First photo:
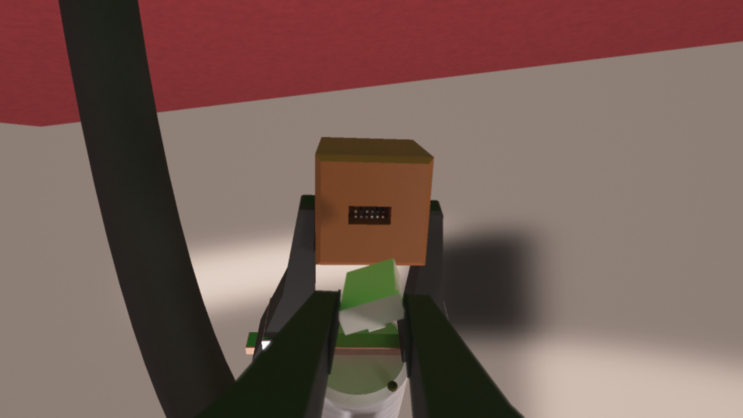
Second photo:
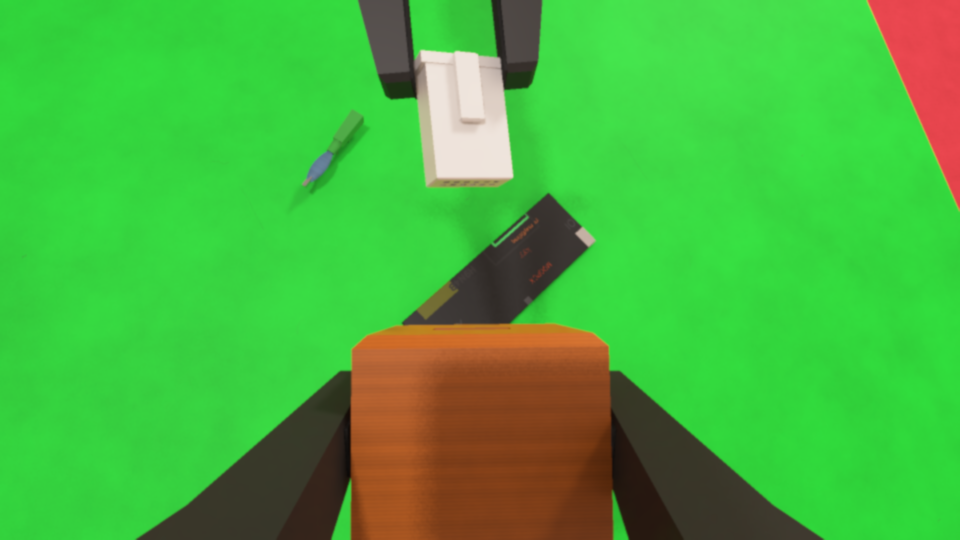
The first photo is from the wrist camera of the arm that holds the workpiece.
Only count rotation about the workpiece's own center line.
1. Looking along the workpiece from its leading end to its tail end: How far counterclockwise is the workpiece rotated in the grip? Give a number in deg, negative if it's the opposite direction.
-21

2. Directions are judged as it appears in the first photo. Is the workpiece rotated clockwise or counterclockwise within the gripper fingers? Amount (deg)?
21° counterclockwise
